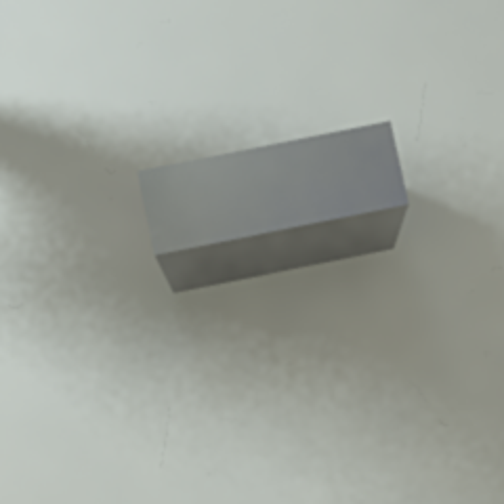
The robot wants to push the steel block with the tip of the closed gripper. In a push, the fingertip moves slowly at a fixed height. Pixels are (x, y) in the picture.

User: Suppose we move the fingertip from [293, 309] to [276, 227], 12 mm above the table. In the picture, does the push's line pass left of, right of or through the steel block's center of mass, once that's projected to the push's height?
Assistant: Through it

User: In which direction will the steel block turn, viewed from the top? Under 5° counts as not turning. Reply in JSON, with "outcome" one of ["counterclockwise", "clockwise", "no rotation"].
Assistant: {"outcome": "no rotation"}
